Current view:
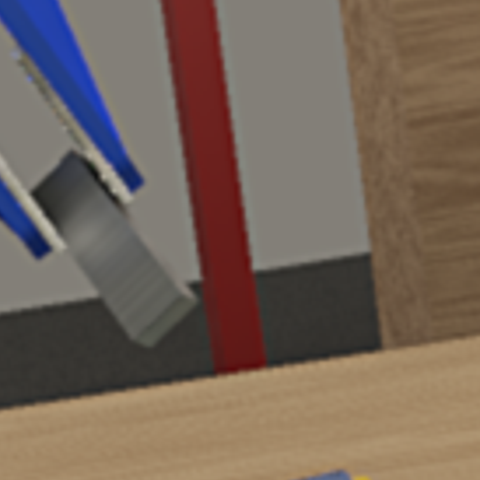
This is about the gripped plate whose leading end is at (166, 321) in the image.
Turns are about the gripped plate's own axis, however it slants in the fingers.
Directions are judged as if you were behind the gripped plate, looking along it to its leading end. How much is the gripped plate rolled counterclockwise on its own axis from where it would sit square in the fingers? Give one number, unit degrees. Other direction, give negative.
-15

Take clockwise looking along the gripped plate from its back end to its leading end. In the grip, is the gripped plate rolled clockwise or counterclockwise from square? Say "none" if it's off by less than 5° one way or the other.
clockwise
